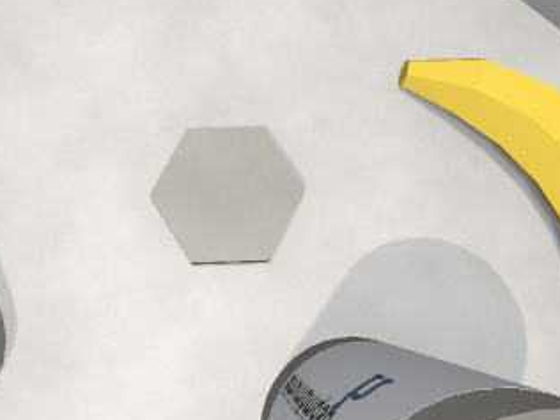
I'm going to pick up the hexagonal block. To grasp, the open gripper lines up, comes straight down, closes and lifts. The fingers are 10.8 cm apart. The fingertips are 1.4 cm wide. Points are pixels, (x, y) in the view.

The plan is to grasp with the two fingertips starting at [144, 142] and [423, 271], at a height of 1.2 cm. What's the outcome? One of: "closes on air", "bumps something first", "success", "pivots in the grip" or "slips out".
success
